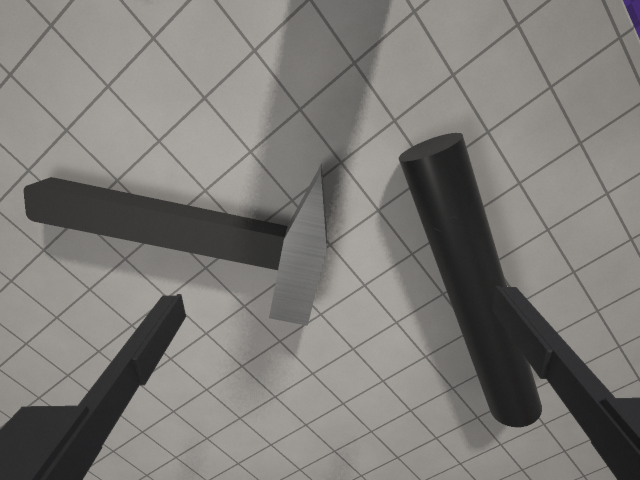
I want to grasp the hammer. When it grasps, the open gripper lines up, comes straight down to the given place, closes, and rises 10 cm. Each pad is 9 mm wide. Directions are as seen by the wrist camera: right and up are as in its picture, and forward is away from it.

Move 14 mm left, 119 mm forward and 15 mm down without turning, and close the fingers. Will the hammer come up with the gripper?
Yes.

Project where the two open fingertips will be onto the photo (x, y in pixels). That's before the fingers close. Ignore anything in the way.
(227, 297) and (388, 293)

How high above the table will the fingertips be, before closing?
8 mm

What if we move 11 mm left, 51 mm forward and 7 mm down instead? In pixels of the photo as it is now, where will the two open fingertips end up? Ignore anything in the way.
(200, 301) and (421, 296)

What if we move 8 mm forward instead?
(192, 301) and (482, 294)
